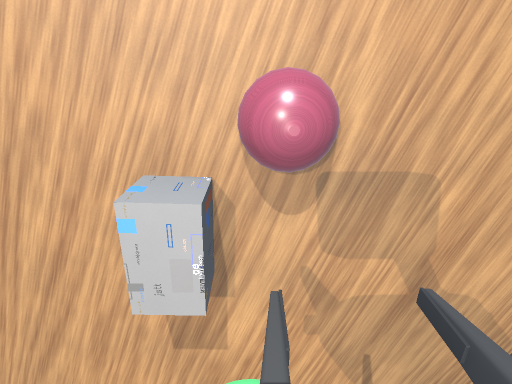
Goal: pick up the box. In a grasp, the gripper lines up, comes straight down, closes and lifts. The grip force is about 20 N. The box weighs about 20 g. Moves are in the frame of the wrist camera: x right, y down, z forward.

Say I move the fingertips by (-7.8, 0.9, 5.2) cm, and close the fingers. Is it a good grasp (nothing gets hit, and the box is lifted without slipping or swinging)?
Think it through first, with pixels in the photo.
Open fingertips: (137, 279) and (231, 278)
Their height above the table: 1.1 cm
Way in: clear.
The fingers overlap it by 2.4 cm from their tips.
Width at the pads: 3.6 cm
Once gripped, the pads press on it head-on.
Weight: about 20 g
Center of mass: (173, 243), 2.9 cm horizontally from the middle of where it's gripped
The pads can hold that.
Answer: Yes
